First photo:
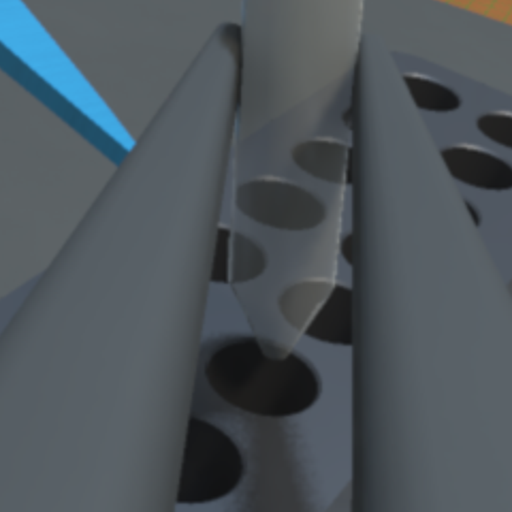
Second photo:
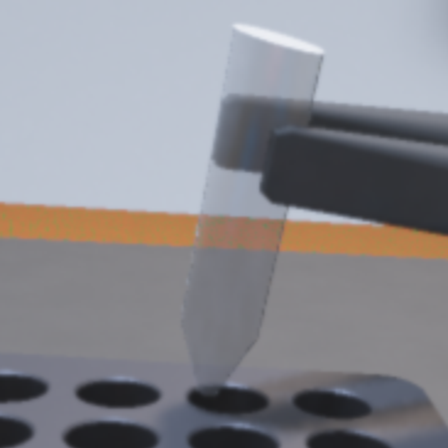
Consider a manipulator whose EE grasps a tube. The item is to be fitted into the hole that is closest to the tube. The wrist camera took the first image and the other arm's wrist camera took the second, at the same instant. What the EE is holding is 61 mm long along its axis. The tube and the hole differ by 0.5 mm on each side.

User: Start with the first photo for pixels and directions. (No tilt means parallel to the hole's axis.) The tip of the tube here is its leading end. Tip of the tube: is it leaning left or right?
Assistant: Right.
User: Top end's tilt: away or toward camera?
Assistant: toward
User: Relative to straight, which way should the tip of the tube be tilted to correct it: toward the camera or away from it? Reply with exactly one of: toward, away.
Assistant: toward
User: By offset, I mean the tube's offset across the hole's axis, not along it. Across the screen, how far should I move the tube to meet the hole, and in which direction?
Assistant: 0.8 mm to the left
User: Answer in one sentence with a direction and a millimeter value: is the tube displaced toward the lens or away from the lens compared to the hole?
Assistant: It is displaced 4.1 mm away from the lens.
